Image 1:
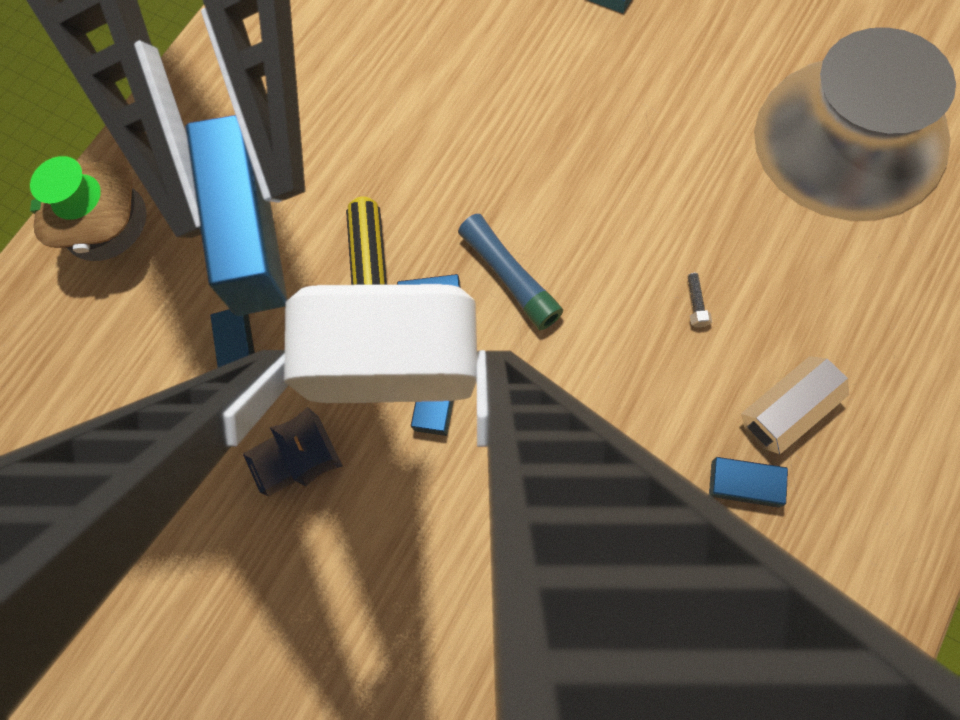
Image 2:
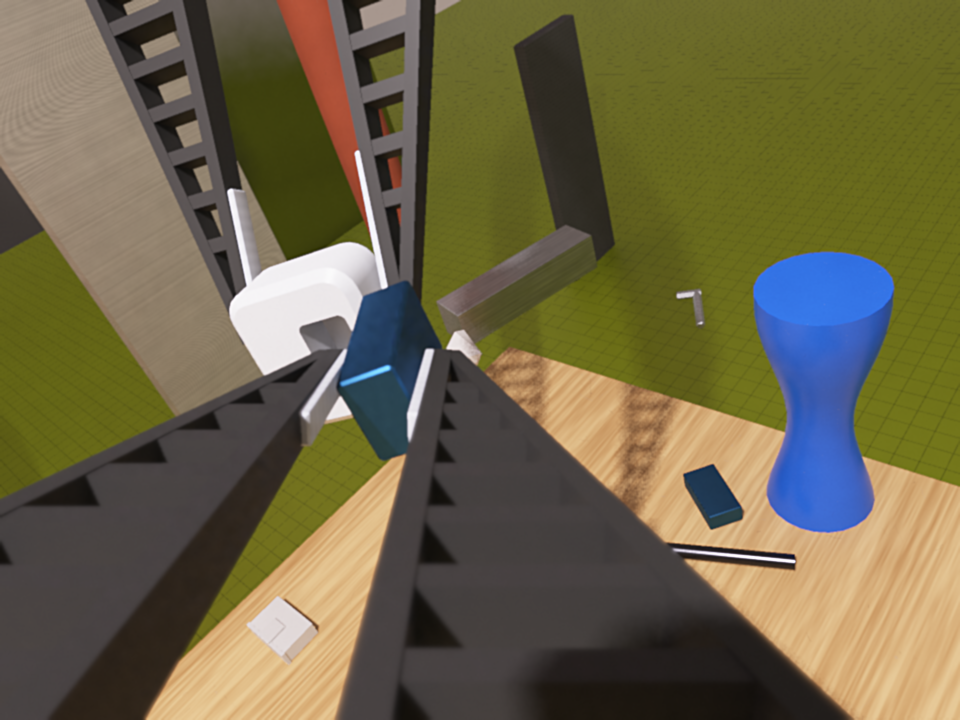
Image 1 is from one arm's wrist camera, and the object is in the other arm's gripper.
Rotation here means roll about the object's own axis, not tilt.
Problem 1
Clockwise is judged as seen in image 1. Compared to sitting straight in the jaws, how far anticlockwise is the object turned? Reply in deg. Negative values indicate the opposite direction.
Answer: -22

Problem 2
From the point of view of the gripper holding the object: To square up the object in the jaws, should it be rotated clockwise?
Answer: yes

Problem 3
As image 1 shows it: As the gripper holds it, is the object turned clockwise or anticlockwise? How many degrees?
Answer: clockwise, 22°

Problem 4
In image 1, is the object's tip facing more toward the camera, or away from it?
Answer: toward
